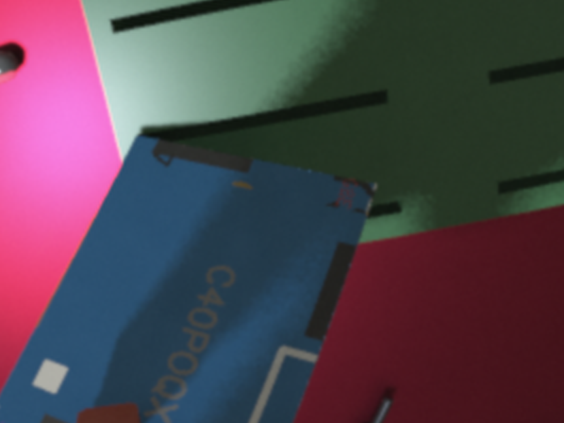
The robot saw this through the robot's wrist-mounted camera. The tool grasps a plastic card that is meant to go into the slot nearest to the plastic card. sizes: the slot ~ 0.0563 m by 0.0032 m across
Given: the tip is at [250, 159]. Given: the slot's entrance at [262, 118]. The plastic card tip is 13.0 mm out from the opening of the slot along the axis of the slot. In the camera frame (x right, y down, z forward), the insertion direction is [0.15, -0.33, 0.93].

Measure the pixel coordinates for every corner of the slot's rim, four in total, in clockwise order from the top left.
[137, 134], [386, 89], [388, 103], [141, 147]
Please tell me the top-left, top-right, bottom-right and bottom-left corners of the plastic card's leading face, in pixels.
[142, 135], [370, 182], [370, 184], [143, 138]
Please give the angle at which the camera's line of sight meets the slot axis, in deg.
18 degrees
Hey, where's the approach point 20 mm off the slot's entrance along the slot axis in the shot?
[264, 149]
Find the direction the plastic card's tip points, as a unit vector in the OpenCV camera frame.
[0.42, -0.79, 0.45]
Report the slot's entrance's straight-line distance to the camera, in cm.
17.2 cm
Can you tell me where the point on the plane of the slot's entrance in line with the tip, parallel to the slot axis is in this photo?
[250, 138]
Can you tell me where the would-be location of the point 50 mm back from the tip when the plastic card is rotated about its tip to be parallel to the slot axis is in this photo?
[249, 277]
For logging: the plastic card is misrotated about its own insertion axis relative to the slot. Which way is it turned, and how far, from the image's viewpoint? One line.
clockwise 7 degrees
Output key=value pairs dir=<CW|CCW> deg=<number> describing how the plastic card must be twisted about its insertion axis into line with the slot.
dir=CCW deg=7
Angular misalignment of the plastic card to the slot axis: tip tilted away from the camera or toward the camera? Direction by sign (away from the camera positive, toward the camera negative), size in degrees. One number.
-37
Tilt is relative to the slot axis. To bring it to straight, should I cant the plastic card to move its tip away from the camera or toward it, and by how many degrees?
Tip away from the camera, 37°
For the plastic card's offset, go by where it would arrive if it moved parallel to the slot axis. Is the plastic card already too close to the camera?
No
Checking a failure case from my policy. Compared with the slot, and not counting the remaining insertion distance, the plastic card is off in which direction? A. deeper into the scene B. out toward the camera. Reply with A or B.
A
